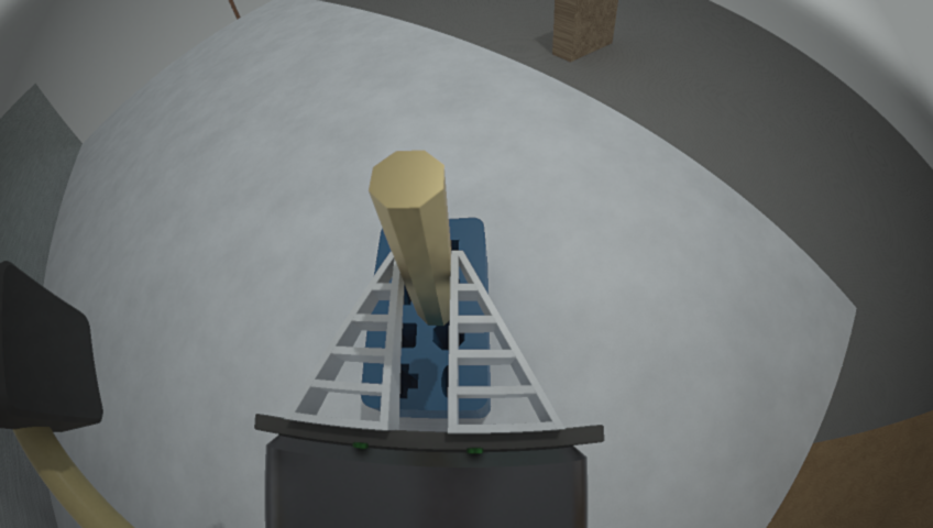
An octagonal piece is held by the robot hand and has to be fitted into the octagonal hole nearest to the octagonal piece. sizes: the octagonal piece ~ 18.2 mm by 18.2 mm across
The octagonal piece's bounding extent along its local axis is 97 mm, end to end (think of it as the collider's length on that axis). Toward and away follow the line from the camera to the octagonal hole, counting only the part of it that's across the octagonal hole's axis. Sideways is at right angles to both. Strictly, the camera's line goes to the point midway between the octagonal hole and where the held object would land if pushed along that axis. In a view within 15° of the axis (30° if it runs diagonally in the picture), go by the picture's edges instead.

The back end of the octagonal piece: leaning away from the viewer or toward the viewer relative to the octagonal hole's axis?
Toward
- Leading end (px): [436, 307]
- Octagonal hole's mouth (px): [448, 334]
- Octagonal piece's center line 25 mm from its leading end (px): [431, 288]
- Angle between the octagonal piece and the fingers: 90 deg
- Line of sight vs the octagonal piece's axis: 19 deg
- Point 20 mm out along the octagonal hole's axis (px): [443, 323]
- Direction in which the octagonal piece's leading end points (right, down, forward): [0.00, 0.43, 0.90]
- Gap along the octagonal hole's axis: 43 mm
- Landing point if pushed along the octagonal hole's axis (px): [448, 335]
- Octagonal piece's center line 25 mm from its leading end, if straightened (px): [426, 284]
